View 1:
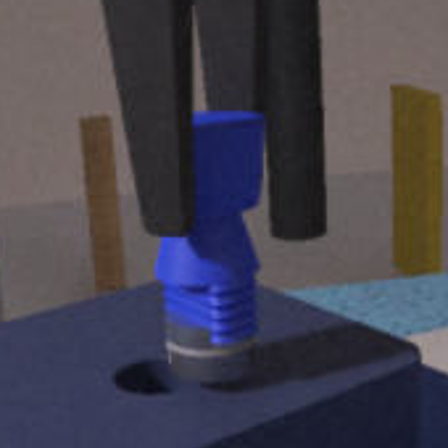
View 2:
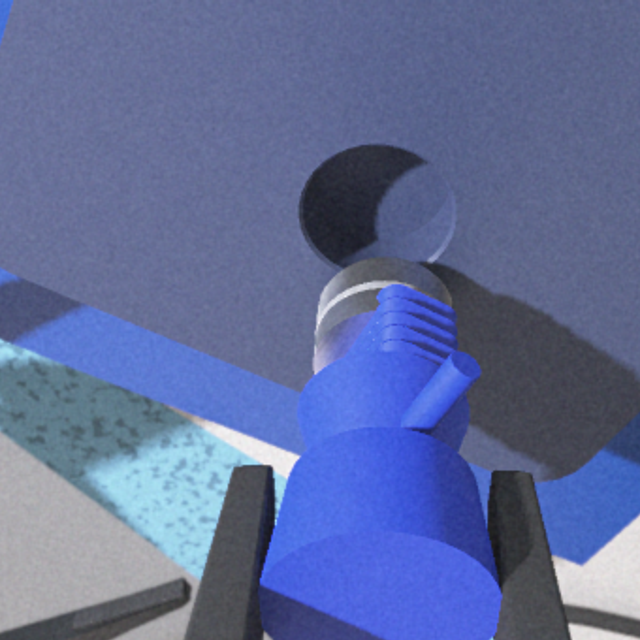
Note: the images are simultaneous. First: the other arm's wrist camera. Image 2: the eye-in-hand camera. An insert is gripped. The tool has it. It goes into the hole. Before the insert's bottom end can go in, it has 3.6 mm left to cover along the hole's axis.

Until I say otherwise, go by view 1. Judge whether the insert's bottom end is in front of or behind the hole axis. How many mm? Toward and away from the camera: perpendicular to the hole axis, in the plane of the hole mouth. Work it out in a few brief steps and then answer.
View 1: tip at (214, 365), hole at (159, 374)
View 2: tip at (386, 310), hole at (377, 216)
Let g be the gap along the axis, d the offset away from view 1's camera, and s the offset to the right in view 1
s ≈ 12.5 mm
In view 1 it looks 0.8 mm out along the axis: 0.92 g + 0.4 d - 0.01 s = 0.8
In view 2 it looks 1.7 mm across the axis (right is positive): 0.85 d + 0.53 s = 1.7
Solving: g = 3.5 mm, d = -5.8 mm
So: in front, 5.8 mm

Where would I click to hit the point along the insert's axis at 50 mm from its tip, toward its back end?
(199, 143)

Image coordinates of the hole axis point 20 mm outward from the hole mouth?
(152, 292)

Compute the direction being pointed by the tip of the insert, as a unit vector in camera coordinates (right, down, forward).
[0.05, 0.94, 0.34]

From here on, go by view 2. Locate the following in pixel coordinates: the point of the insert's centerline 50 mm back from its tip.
(379, 578)

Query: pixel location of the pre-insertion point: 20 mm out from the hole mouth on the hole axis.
(374, 305)

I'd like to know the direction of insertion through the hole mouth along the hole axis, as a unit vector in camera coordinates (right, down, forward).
[0.02, -0.74, 0.67]

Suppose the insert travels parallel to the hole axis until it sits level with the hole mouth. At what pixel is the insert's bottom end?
(386, 295)

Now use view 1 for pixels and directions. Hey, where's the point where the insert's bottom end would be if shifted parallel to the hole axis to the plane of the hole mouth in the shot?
(215, 379)
